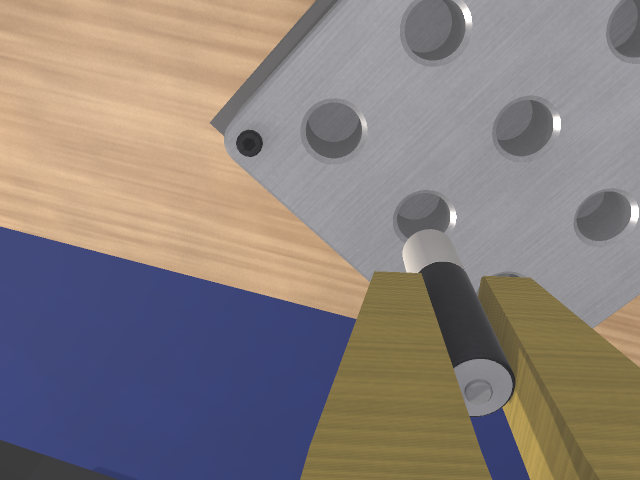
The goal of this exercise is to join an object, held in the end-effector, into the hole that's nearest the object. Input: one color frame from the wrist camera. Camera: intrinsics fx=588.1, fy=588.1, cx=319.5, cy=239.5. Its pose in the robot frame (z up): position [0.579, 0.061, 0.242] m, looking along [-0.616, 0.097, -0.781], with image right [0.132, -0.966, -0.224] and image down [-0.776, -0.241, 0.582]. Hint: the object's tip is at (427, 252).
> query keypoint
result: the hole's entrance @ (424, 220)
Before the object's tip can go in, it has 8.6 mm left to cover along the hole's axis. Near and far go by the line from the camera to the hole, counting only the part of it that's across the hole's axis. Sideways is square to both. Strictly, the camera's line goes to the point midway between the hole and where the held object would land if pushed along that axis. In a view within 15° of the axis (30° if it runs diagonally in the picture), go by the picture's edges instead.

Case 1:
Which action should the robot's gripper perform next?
Move the object 1.7 mm right and 3.2 mm towards the camera. Then slide it straight in.
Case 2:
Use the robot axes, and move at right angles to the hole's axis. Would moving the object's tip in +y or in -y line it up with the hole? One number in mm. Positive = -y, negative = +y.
-0.4
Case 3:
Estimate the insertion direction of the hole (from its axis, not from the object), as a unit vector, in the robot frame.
[-0.25, 0.17, -0.95]
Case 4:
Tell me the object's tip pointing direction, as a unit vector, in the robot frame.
[-0.25, 0.17, -0.95]
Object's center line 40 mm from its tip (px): (470, 370)
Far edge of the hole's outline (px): (432, 242)
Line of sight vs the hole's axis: 24°
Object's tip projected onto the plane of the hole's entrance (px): (421, 235)
